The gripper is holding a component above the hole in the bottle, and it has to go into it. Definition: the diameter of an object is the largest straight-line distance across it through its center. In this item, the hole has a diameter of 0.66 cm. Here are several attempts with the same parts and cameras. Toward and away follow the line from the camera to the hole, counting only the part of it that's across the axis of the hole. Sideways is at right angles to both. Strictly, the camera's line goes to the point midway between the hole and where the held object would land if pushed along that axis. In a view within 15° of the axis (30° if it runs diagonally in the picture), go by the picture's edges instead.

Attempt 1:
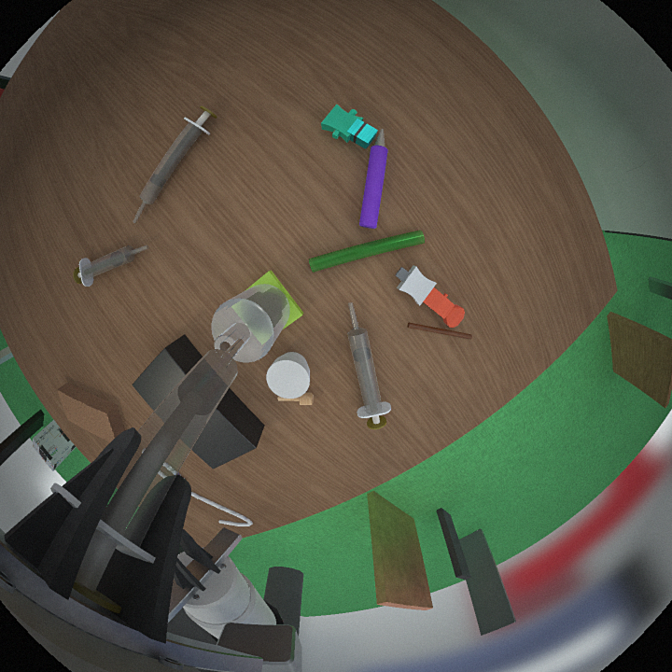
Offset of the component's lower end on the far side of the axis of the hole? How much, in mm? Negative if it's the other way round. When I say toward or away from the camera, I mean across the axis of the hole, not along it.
-11.4
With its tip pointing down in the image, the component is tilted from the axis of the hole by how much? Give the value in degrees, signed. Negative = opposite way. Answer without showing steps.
-2
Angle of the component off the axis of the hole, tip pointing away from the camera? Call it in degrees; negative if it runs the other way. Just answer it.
-3
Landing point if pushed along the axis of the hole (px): (243, 338)

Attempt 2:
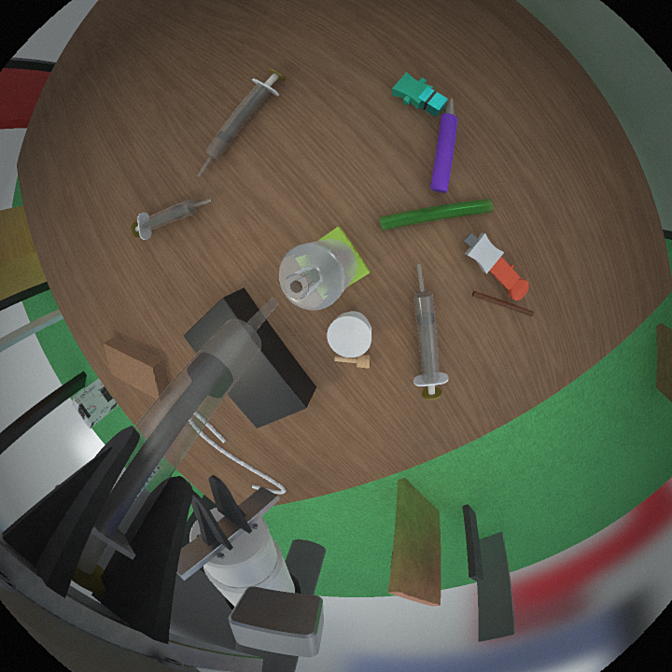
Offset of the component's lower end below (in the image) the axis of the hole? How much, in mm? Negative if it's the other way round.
0.3
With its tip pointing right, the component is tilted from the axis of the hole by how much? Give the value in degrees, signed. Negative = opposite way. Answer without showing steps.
7
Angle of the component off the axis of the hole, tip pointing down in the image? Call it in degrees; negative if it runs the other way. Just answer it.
-16
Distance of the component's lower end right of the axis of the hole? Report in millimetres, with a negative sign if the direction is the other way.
-0.1
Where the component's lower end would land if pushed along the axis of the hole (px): (296, 287)

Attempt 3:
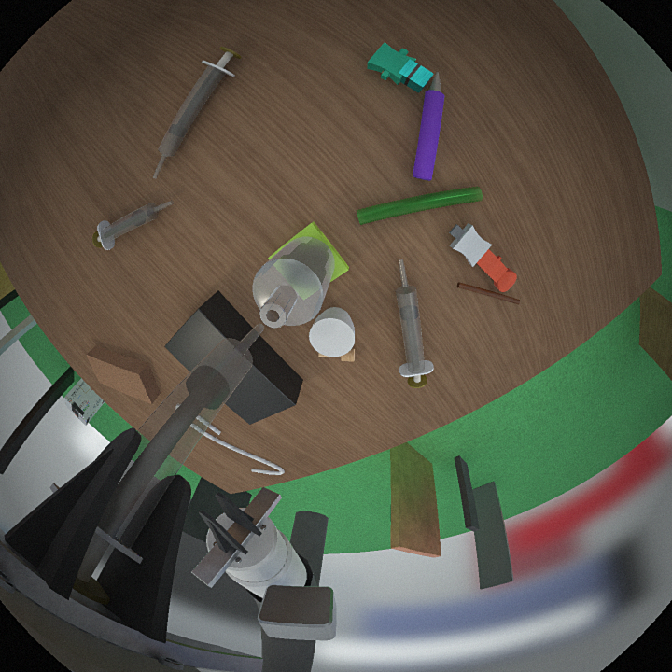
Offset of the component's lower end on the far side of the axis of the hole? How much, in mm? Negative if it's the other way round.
3.7
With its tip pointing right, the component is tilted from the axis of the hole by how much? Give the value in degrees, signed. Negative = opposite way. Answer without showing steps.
6
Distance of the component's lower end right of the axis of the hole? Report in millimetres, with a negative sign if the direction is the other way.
-1.9
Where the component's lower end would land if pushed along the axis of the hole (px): (265, 319)

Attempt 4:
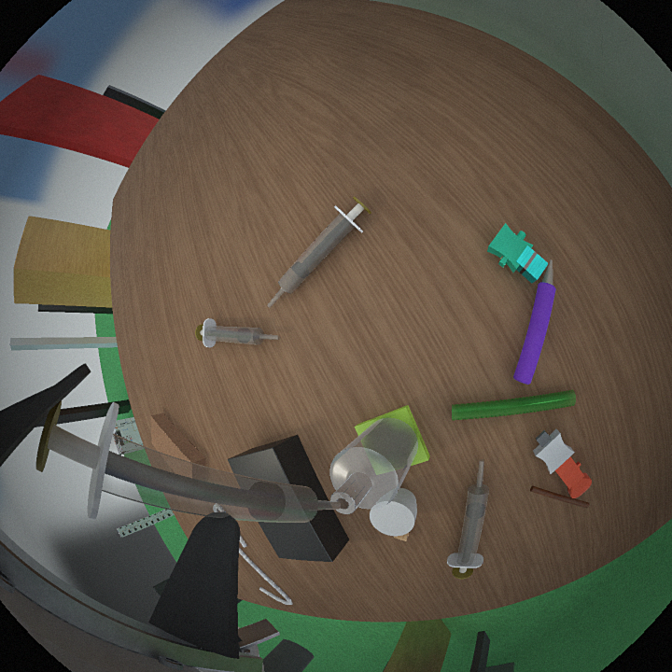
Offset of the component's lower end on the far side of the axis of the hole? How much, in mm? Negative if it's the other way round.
0.9
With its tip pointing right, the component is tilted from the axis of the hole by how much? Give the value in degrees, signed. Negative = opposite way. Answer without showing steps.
26
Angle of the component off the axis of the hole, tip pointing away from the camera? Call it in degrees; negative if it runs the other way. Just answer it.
20
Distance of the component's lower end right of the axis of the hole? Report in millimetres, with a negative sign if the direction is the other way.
-1.2
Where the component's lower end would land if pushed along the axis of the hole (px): (339, 503)

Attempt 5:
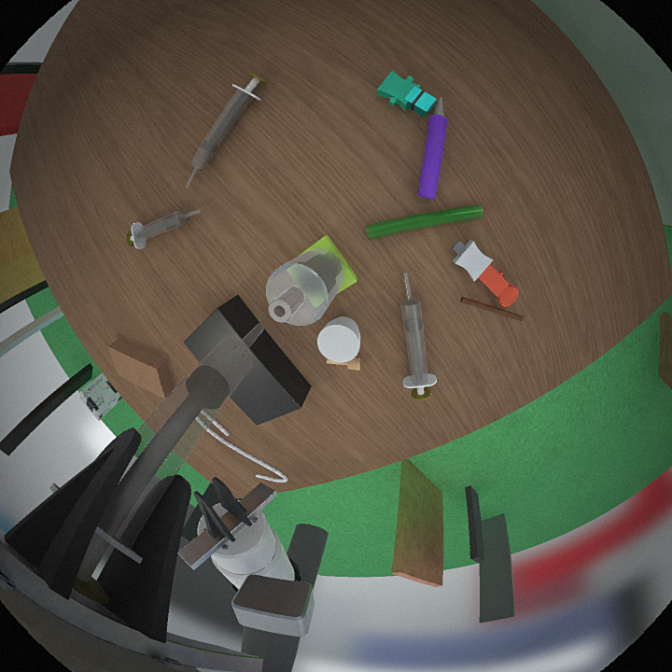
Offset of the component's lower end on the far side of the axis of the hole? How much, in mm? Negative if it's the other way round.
-1.7
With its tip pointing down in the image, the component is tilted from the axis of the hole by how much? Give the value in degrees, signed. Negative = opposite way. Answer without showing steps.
-2
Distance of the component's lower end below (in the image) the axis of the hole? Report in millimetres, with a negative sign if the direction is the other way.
-1.0
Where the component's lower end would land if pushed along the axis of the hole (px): (280, 308)

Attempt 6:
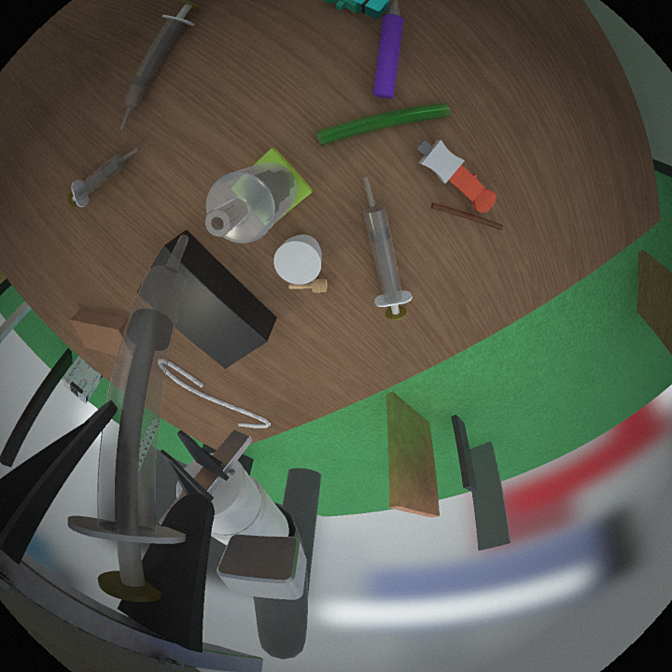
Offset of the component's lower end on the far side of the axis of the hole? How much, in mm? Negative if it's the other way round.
4.1
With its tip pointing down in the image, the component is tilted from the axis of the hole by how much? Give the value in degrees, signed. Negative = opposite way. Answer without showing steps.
-20
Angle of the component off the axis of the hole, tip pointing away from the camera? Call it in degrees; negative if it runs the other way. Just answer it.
2
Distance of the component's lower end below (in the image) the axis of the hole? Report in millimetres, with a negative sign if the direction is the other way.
-3.3
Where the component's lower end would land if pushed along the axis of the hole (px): (207, 222)

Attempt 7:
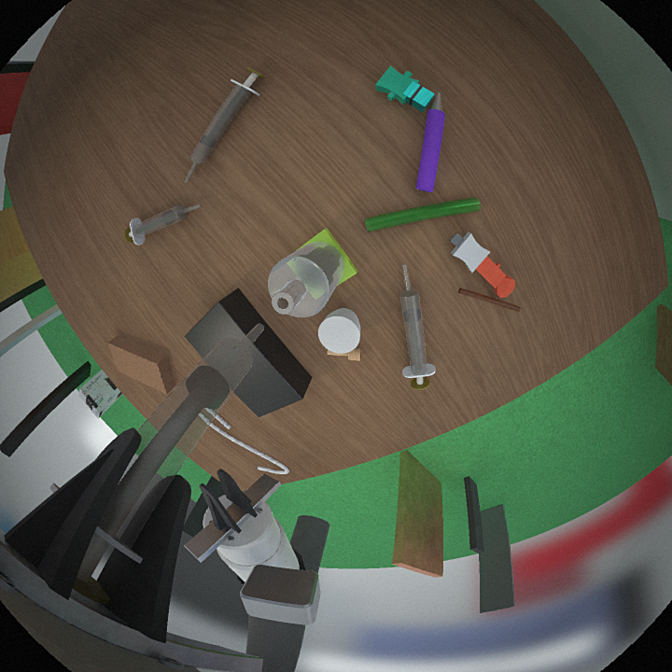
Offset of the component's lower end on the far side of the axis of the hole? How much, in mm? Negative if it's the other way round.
0.0
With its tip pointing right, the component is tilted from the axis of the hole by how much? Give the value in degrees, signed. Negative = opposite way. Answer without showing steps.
0
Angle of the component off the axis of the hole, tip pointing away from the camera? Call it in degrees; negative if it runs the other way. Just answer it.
0
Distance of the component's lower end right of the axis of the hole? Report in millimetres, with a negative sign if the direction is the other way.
0.0
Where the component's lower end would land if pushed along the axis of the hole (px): (282, 303)

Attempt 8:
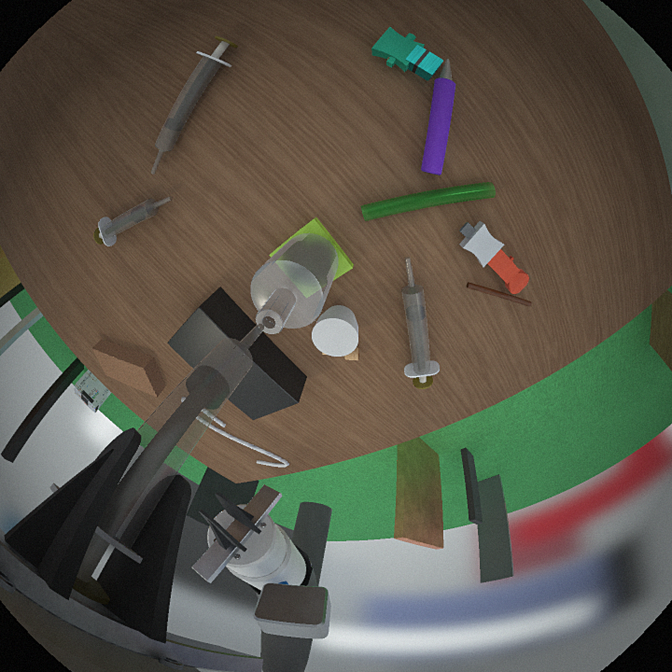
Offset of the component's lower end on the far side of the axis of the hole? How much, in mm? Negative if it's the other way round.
3.6
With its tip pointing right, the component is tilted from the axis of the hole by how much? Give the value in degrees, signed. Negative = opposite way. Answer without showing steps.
6
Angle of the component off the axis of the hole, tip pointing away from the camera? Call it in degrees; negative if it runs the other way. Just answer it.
3
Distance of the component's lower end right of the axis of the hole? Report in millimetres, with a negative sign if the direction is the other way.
-2.0
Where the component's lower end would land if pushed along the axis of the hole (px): (261, 325)
